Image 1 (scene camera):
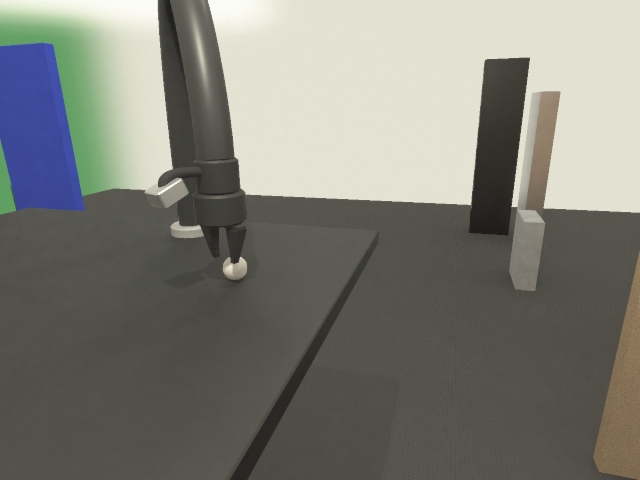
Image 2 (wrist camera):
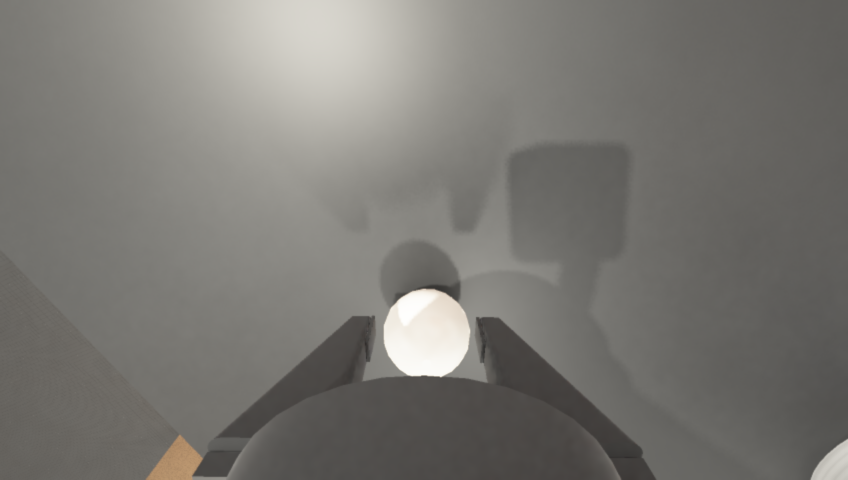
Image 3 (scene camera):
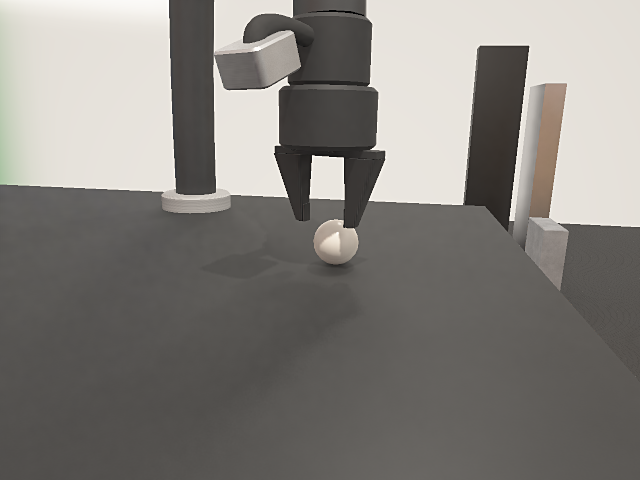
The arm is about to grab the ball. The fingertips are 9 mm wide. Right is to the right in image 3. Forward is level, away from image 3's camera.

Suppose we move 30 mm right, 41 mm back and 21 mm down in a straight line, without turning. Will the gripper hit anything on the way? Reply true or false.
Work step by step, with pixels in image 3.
Path of the gripper's tip: (325, 223) to (366, 264)
Height above the table: 38 mm to 16 mm
Nothing is in the way.
Answer: false
